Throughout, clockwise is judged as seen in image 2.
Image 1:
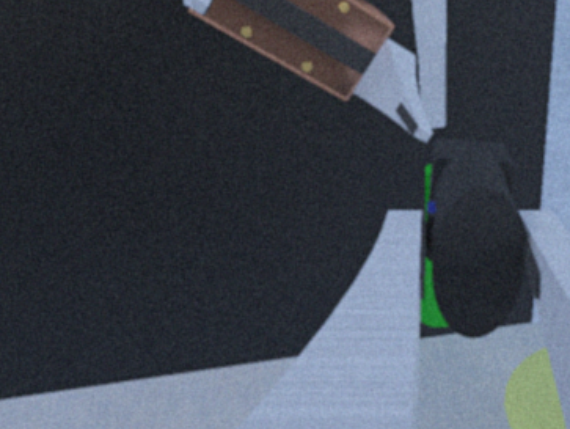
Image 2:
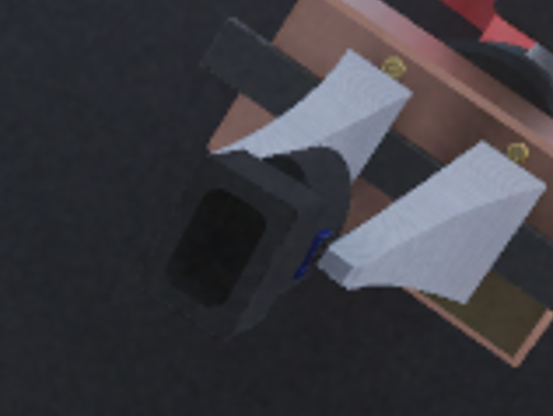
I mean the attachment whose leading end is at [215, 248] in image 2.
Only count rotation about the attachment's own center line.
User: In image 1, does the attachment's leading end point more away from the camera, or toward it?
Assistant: Away
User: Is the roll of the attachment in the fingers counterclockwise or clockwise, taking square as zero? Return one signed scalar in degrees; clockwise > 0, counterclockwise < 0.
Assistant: -4
